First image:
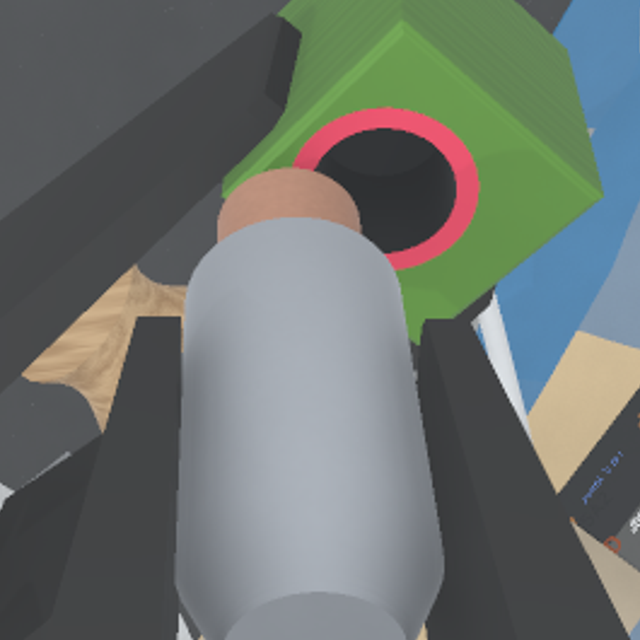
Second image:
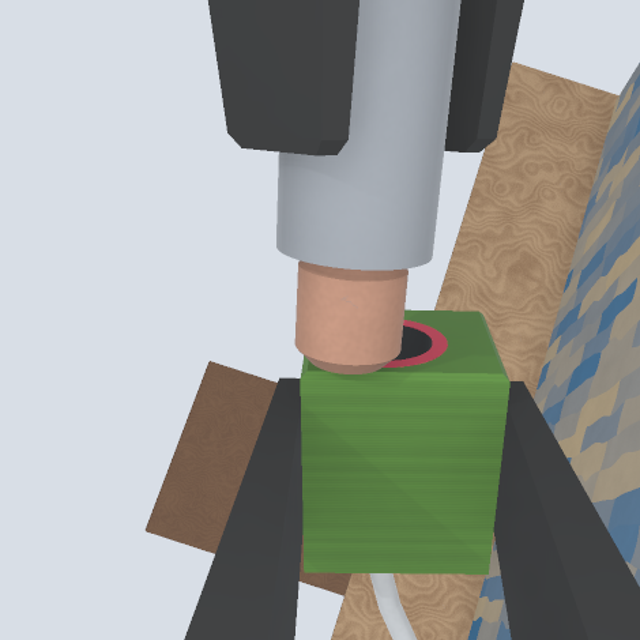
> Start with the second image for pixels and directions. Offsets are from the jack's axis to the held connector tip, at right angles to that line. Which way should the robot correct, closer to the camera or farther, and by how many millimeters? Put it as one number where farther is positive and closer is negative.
+8 mm

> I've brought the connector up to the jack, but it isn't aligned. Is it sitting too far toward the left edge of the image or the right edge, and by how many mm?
The left edge, 5 mm

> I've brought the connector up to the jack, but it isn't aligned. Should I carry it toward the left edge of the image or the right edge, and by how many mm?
The right edge, 5 mm

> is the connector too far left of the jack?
yes

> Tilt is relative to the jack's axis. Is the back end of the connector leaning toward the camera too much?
No

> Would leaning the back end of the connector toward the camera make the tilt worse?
No

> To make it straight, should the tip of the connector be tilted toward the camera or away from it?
The tip should be tilted 3° away from the camera.

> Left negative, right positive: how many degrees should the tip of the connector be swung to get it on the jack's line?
3°

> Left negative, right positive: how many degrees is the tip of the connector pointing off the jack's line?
-3°
